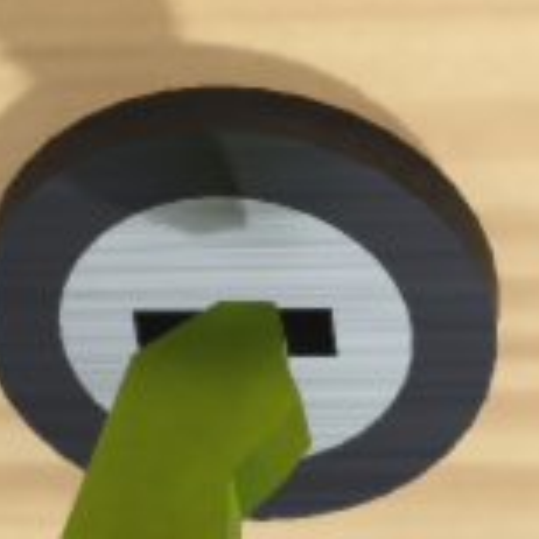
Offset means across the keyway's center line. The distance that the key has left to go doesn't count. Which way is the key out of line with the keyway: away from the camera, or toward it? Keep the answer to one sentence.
It is out of line toward the camera.
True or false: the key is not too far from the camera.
True
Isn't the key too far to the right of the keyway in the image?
Yes
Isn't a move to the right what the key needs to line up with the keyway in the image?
No
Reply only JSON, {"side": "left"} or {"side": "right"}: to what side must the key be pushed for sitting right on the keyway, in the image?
{"side": "left"}
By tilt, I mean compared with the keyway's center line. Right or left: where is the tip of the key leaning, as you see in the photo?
right
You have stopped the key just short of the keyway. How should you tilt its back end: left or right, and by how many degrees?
Right, 9.1°
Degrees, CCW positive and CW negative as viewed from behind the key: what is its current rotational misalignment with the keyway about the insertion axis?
5.2°
